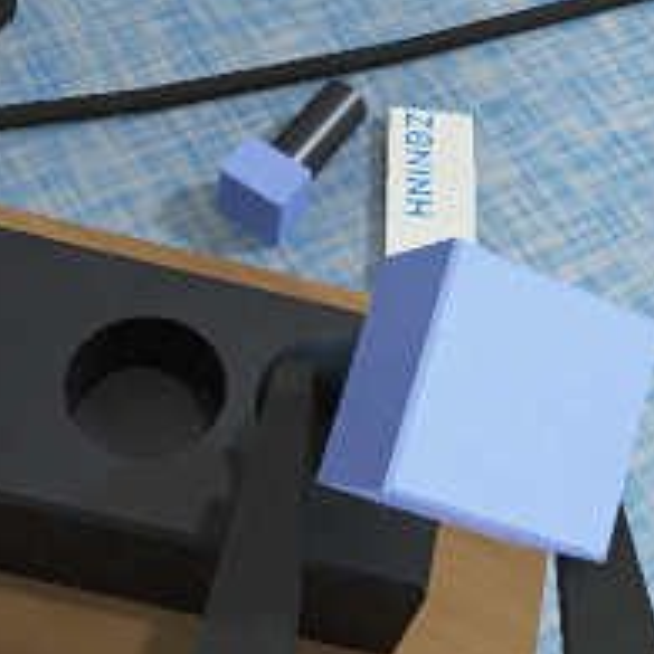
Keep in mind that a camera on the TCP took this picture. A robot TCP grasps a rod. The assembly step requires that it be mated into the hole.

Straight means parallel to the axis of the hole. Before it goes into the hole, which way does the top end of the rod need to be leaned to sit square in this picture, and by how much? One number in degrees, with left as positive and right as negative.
16°
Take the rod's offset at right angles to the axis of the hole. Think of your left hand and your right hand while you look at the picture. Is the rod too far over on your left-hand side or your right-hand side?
It's too far over on the right-hand side.
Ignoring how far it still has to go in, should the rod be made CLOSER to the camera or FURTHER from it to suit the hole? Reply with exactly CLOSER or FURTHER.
FURTHER
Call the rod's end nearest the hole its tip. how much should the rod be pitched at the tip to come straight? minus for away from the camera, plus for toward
+24°
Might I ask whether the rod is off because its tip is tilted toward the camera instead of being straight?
No
